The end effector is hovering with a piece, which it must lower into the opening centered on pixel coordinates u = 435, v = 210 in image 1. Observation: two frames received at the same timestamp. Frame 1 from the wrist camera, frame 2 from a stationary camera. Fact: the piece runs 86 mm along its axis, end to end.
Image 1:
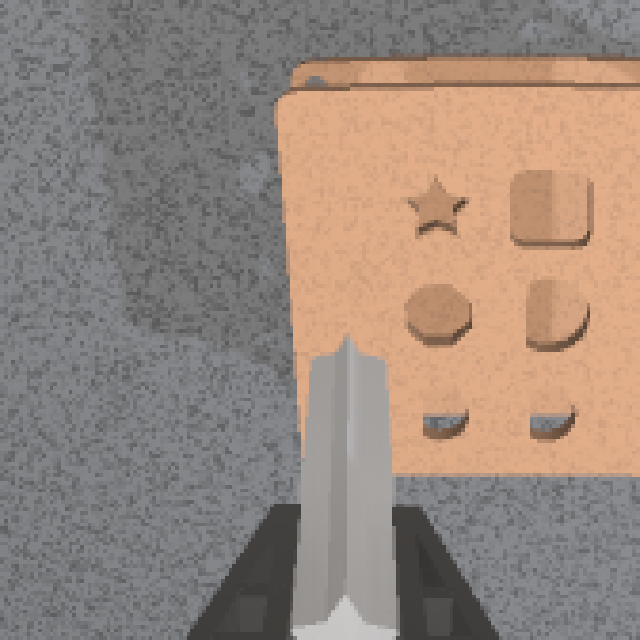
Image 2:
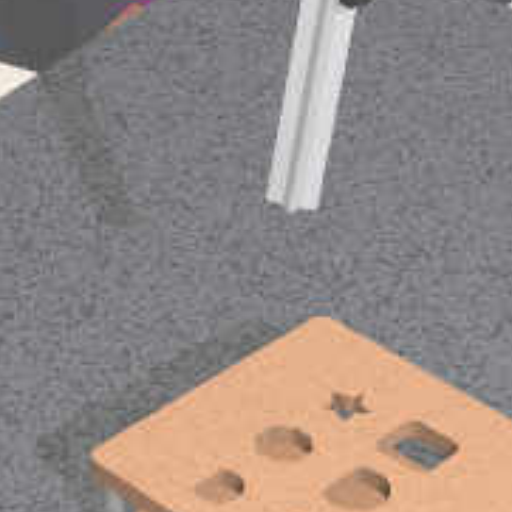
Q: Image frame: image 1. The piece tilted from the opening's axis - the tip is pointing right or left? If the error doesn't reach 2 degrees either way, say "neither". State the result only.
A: Left
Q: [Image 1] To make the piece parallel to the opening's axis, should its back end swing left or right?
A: Left
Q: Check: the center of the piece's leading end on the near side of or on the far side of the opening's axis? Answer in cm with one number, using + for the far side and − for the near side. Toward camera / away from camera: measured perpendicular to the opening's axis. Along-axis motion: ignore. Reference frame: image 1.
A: 1.08
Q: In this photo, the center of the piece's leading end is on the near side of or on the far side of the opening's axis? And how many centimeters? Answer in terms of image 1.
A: 1.08 cm to the far side
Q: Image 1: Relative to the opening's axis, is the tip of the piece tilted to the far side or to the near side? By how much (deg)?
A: 5 degrees to the far side
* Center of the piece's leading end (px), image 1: (347, 369)
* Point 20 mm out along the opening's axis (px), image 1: (436, 241)
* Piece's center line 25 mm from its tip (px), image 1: (347, 427)
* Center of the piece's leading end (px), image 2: (292, 200)
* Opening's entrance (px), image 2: (345, 404)
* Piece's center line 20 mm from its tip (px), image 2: (306, 127)
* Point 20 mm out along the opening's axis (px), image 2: (352, 341)
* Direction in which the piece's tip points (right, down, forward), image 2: [-0.12, 0.77, 0.63]
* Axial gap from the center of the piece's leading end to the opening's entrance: 5.86 cm
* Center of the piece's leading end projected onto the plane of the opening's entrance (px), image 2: (278, 393)
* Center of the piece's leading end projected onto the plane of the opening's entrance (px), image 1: (364, 253)
